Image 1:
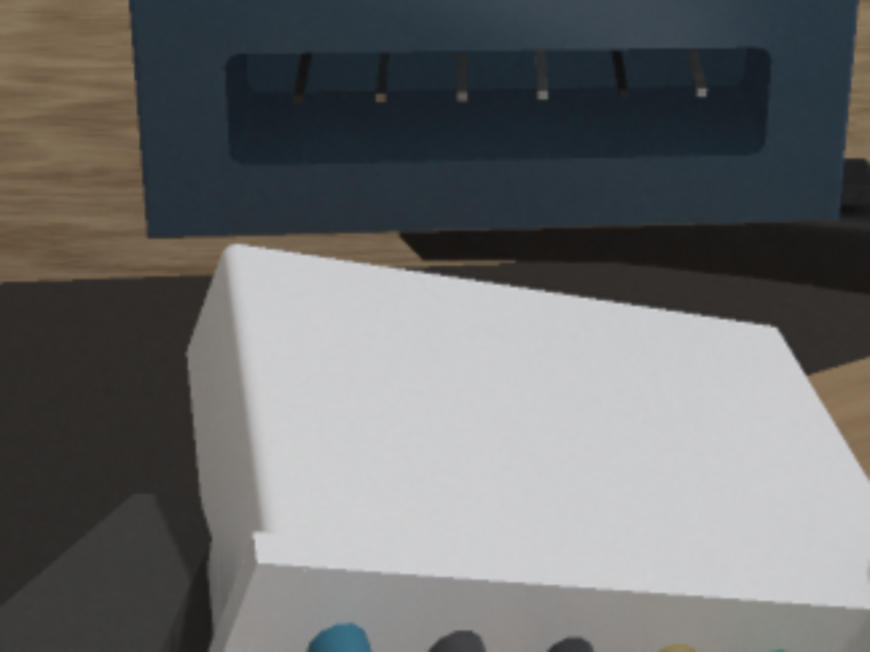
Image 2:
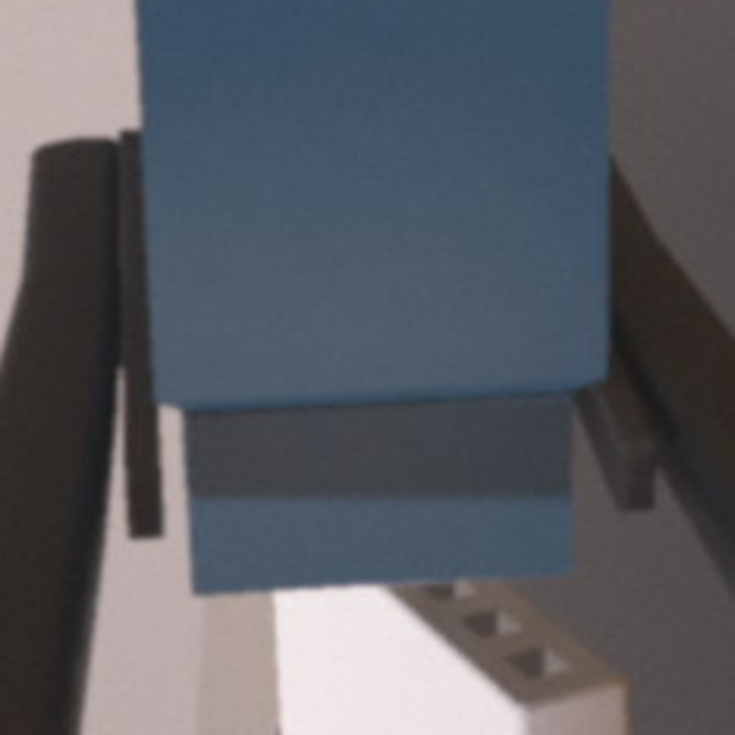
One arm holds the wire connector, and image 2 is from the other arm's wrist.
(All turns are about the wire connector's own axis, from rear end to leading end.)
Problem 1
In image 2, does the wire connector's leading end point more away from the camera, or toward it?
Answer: Toward

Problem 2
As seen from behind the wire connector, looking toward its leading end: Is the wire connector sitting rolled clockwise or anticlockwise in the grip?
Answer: Clockwise
